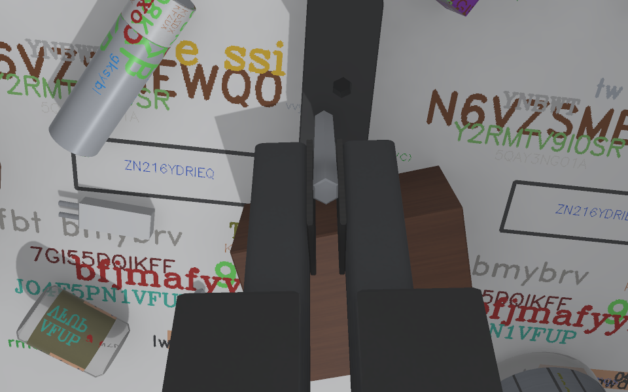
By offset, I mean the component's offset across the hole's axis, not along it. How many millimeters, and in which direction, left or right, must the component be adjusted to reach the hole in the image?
6 mm, right

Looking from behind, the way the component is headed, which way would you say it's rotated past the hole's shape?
Counterclockwise.

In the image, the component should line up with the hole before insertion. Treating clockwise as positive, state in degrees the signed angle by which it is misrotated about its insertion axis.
-6°

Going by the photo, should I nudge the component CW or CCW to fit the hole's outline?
Nudge it 6° CW.

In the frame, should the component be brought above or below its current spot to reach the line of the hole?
Above

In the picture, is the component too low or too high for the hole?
It's too low in the picture.

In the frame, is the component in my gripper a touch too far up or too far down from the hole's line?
down
